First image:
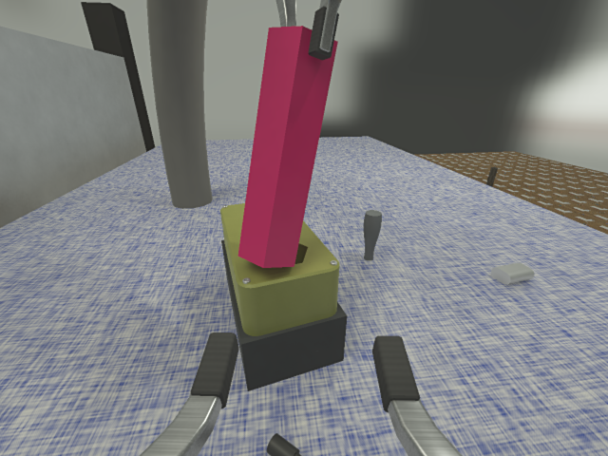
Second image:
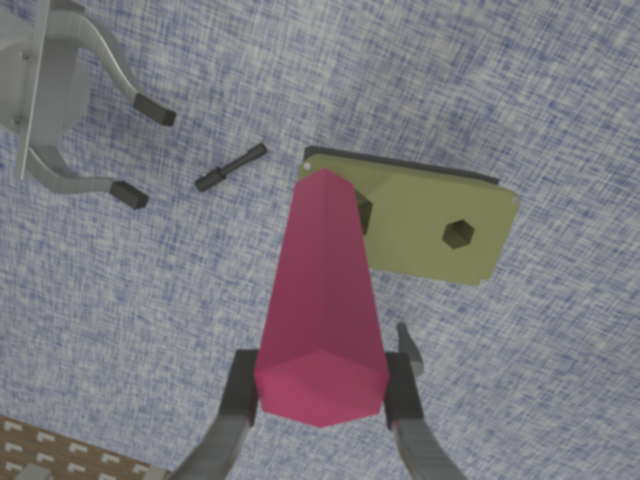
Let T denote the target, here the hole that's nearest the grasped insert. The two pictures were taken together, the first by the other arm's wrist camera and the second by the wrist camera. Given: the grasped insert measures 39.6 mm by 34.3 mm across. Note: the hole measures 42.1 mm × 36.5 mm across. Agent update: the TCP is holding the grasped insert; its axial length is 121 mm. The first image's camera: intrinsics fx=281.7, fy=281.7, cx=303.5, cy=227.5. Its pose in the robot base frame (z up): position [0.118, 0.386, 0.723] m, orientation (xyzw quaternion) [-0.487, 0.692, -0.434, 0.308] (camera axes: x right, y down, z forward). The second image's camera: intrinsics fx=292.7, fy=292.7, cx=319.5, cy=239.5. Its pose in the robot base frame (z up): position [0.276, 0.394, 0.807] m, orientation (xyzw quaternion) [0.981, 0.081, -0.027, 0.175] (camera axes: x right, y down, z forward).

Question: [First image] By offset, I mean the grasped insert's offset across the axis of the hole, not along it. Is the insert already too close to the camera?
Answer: Yes

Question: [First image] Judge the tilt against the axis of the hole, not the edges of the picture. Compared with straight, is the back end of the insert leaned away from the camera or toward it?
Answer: Away from the camera

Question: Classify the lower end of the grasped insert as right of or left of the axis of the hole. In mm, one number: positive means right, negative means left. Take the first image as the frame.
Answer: -7.3

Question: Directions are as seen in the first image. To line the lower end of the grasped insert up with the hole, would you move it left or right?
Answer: Right

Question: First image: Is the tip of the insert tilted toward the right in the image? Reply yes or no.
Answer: no

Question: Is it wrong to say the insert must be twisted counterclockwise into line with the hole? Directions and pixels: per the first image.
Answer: Yes

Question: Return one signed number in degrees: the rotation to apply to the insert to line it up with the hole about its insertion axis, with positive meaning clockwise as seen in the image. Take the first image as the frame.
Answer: 8

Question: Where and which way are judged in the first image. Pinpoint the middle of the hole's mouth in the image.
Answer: (279, 252)

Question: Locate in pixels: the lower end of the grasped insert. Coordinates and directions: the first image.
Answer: (268, 255)

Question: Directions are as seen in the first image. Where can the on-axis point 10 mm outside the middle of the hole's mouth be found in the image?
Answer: (279, 239)

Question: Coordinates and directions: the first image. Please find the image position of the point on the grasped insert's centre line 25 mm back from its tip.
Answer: (274, 217)

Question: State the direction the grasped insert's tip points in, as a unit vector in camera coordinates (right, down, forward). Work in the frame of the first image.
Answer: [-0.19, 0.95, 0.27]

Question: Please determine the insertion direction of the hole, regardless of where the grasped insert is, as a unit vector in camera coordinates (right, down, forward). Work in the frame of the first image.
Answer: [0.00, 0.90, 0.43]

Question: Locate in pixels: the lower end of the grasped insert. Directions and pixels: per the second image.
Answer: (324, 198)

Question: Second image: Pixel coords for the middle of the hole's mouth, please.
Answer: (341, 215)

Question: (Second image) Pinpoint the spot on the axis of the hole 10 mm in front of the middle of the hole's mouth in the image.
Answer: (341, 219)

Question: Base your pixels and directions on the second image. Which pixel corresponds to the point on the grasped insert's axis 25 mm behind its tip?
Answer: (323, 218)

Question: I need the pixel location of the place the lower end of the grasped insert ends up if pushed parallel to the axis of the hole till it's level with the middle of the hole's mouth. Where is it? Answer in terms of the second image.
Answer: (324, 196)

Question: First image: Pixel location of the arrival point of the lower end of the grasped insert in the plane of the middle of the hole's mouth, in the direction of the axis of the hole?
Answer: (269, 264)

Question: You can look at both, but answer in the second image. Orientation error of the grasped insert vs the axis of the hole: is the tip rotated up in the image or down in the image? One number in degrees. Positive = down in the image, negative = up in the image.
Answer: -14
